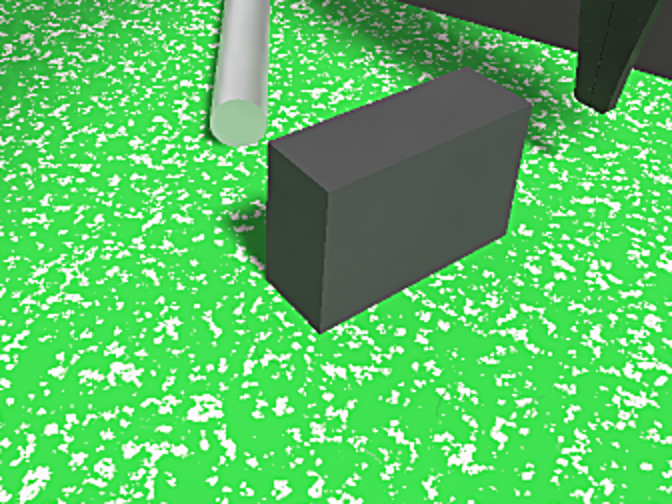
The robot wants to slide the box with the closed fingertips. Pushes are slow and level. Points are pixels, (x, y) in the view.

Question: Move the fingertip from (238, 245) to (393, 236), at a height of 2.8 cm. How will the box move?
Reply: It slides, and turns counterclockwise by about 15° (seen from above).
